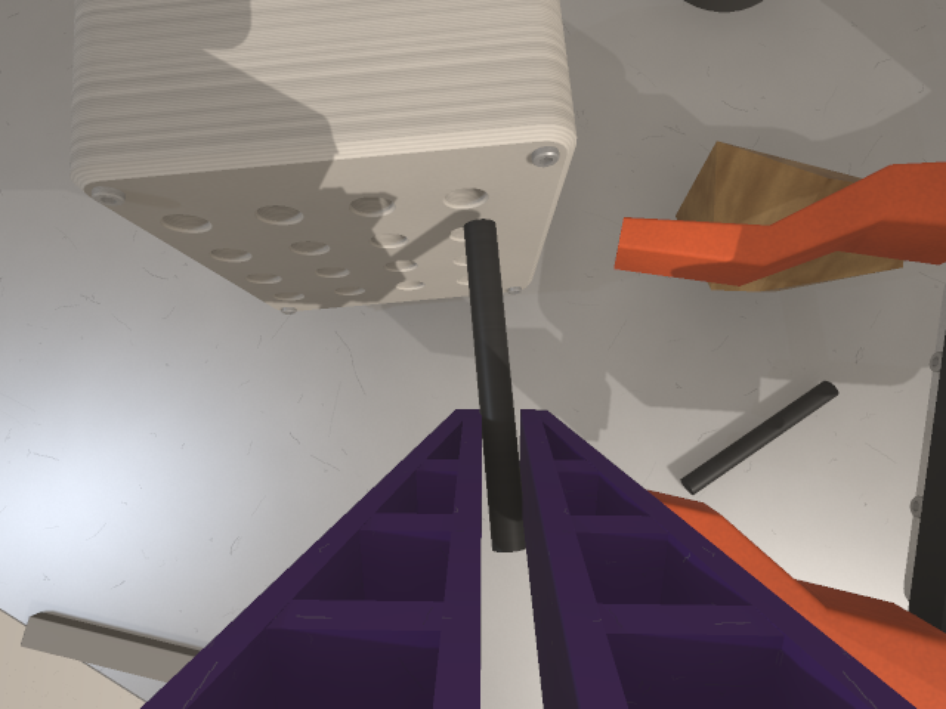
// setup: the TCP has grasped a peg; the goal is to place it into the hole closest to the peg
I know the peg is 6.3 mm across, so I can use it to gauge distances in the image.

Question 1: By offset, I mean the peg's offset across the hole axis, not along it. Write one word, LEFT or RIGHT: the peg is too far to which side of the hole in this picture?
RIGHT
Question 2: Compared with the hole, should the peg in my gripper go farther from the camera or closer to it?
It should go closer to the camera.
